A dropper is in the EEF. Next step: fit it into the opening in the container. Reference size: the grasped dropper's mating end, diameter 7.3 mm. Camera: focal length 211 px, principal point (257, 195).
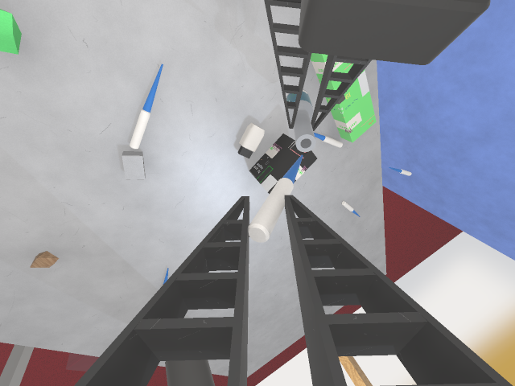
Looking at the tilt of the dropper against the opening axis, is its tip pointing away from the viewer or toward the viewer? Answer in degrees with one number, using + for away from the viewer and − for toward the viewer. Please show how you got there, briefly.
Tip at (302, 155)
50 mm back along its center line: (283, 188)
If it were straight, that would be at (310, 208)
The difference has a component of 19.5 px toward the viewer
At about 1.46 px/mm, that's 19.5 / 1.46 = 13.4 mm
Its rear end leans asin(13.4 / 50) = 16° that way, so its tip points away from the viewer
Answer: +16
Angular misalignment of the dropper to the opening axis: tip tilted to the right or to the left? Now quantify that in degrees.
right, 13 degrees
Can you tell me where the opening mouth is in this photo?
(305, 143)
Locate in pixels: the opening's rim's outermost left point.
(300, 144)
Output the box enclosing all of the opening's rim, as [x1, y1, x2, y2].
[300, 138, 311, 148]
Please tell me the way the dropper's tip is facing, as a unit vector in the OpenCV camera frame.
[0.35, -0.48, 0.80]
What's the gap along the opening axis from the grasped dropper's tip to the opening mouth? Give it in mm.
16.7 mm
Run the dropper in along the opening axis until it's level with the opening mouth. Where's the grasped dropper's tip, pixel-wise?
(300, 143)
